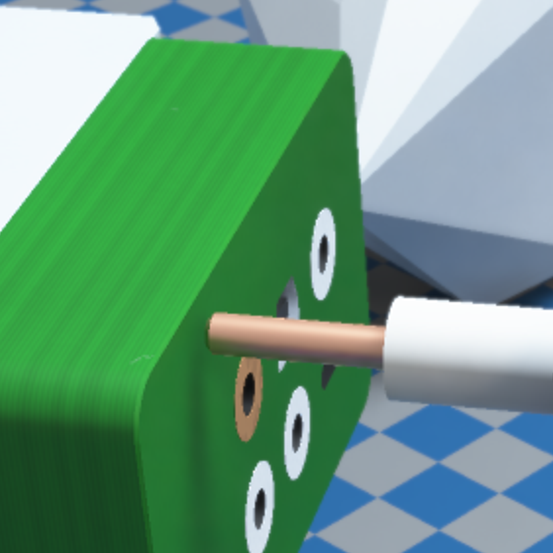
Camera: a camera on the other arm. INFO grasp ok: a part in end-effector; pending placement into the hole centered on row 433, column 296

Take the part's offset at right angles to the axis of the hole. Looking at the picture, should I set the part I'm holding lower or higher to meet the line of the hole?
lower
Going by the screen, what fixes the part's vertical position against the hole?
Bring it lower
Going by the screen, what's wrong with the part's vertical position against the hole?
It's high
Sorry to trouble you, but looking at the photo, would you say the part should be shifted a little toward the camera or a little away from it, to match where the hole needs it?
away
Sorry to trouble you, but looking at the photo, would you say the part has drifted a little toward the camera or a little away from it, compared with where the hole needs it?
toward
